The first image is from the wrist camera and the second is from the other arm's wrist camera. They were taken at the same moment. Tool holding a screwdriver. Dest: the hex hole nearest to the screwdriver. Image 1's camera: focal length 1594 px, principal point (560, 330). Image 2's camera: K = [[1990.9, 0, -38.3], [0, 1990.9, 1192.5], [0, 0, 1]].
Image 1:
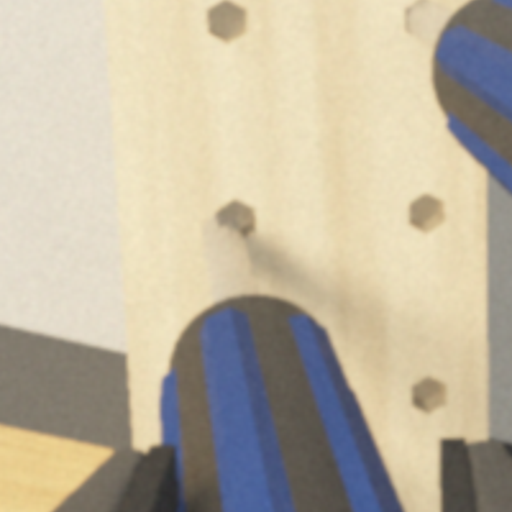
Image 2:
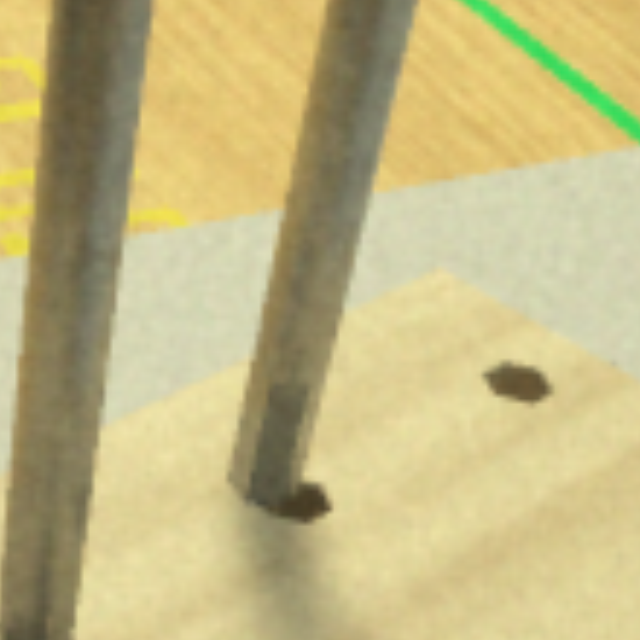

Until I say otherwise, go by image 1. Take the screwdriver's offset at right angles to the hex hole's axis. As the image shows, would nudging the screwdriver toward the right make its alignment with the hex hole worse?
No
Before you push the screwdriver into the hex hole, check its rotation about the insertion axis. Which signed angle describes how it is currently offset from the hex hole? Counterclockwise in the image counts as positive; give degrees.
+14°
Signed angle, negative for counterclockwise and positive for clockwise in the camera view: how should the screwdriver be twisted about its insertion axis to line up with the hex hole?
14°
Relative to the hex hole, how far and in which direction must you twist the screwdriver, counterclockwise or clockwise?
Twist it 14° clockwise.
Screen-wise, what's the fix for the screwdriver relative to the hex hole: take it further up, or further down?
Take it further up on the screen.
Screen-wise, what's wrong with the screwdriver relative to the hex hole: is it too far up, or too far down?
It's too far down on the screen.
